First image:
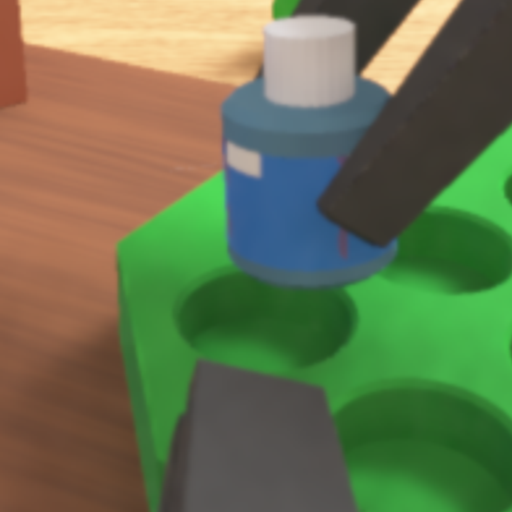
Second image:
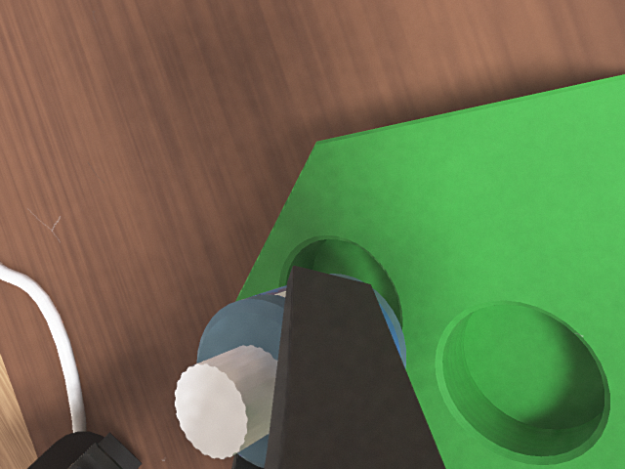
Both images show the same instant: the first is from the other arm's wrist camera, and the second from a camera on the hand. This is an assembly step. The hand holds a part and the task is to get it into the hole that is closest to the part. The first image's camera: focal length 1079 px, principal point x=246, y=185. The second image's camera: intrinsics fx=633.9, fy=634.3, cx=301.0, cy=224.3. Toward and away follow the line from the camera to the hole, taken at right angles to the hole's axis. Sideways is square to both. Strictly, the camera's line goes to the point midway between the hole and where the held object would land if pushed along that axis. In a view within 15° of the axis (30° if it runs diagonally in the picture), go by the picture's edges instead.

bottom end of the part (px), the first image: x=311, y=256
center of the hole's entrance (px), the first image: x=265, y=312
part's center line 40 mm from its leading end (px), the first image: x=308, y=51
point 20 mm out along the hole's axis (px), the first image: x=269, y=222
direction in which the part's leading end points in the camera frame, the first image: [0.04, 0.93, 0.37]
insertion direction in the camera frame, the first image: [-0.02, 0.87, 0.48]
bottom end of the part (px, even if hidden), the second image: x=344, y=343
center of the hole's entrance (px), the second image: x=336, y=306
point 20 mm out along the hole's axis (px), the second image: x=286, y=336
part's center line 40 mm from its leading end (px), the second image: x=226, y=402
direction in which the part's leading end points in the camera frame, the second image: [0.55, -0.10, 0.83]
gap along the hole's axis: 10.4 mm
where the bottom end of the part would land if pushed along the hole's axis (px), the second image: x=368, y=326
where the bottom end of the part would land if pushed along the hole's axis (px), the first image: x=308, y=301

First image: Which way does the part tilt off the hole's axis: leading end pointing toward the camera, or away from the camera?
toward

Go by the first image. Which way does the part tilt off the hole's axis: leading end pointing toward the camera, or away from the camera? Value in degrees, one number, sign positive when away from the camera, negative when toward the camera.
-6.9

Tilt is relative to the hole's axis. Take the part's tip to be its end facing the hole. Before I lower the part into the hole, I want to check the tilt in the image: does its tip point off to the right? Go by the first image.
Yes

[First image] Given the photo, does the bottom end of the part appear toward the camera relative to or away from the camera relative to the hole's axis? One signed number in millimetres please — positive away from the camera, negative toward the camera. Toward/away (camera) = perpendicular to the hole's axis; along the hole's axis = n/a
+4.3
